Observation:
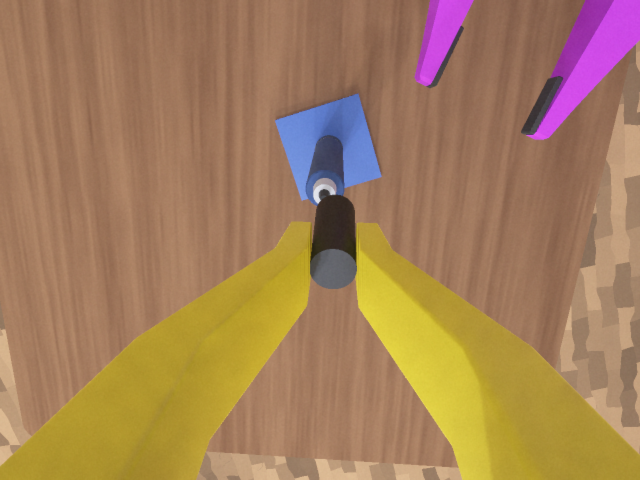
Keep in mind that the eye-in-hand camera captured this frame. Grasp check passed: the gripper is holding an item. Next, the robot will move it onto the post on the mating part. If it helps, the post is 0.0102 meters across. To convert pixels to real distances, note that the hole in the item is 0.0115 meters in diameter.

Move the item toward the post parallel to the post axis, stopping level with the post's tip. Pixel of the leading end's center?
(335, 199)
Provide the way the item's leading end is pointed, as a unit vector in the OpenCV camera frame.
[0.04, -0.49, 0.87]
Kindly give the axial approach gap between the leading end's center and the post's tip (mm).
17.0 mm
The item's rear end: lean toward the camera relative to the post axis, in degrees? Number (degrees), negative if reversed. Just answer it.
-9.4
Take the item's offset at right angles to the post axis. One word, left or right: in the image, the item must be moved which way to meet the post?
left
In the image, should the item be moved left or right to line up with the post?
Left
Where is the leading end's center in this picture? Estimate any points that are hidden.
(335, 211)
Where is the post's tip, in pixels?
(323, 199)
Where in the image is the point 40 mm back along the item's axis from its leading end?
(333, 269)
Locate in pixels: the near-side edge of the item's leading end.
(336, 194)
